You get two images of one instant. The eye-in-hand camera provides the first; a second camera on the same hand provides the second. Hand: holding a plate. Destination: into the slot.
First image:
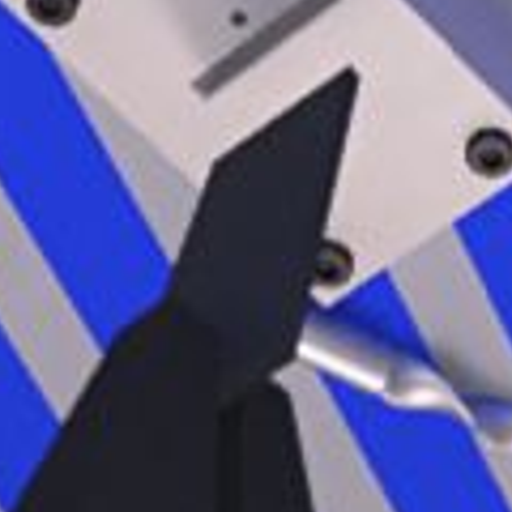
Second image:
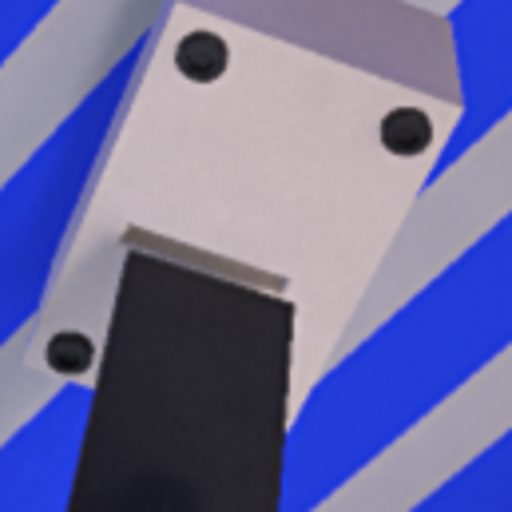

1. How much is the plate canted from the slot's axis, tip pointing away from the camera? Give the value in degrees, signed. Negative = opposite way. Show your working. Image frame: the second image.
If it were straight, the plate would be seen about 41° from end-on
It's seen about 47° from end-on
Its rear end leans 47 - 41 = 6° farther from the camera, so its tip points closer to the camera
So: -6
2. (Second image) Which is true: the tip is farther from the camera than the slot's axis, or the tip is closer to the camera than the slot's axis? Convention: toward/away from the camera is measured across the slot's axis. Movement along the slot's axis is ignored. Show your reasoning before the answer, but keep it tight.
The second image: tip at (210, 280), slot at (206, 261)
The first image: tip at (286, 118), slot at (264, 43)
Let g be the gap along the axis, d the offset away from the second image's camera, and s the offset to the right in the second image
s ≈ 0.9 mm
In the second image it looks 2.2 mm out along the axis: 0.64 g + 0.76 d = 2.2
In the first image it looks 7.9 mm out along the axis: 0.58 g - 0.33 d + 0.74 s = 7.9
Solving: g = 9.5 mm, d = -5.1 mm
So: closer
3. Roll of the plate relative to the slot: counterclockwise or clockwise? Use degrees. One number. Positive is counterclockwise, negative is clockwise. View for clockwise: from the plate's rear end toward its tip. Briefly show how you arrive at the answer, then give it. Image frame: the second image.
Across its tip, its midline runs from (127, 253) to (292, 307)
Matched to the slot, that would run from (127, 253) to (292, 307)
So it's rolled about 0°
So: 0
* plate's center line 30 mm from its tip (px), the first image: (230, 300)
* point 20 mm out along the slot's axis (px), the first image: (242, 151)
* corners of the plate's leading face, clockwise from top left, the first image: (213, 160), (349, 62), (361, 75), (224, 172)
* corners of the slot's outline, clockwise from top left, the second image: (129, 225), (289, 281), (281, 296), (122, 242)
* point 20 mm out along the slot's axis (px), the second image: (189, 374)
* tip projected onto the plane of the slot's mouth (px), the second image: (217, 231)
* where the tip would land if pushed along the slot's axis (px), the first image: (294, 69)
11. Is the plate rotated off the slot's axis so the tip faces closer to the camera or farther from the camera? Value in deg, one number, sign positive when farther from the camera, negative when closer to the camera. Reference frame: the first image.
3
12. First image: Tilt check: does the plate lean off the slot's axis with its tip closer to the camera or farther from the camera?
farther
